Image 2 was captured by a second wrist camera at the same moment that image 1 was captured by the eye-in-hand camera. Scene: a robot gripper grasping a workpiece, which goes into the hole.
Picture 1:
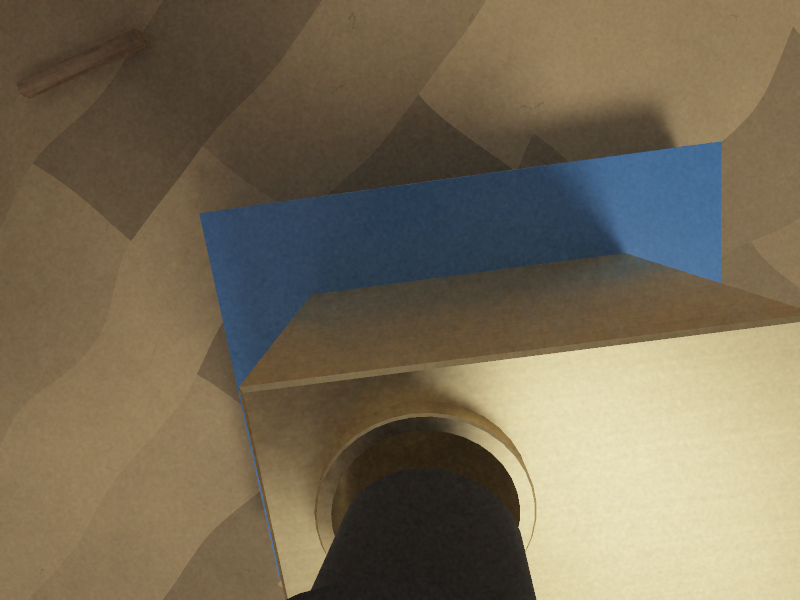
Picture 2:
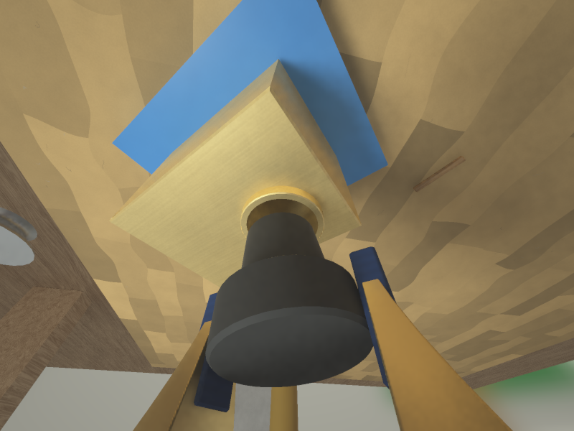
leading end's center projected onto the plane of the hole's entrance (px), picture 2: (281, 227)
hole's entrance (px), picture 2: (282, 227)
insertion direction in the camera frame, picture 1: [0.00, -0.22, 0.97]
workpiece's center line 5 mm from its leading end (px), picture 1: (427, 576)
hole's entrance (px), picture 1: (425, 517)
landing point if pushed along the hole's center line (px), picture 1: (427, 518)
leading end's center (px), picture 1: (429, 550)
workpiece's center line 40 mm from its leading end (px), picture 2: (292, 352)
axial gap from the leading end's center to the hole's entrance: 7 mm
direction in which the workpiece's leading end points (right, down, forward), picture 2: [-0.09, -0.59, 0.80]

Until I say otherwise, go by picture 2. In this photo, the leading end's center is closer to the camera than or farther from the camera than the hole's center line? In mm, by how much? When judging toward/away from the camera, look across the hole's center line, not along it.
0 mm
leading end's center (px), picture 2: (281, 239)
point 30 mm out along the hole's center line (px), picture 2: (280, 295)

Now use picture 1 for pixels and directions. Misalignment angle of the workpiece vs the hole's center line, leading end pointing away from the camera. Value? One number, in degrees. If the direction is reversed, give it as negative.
-1
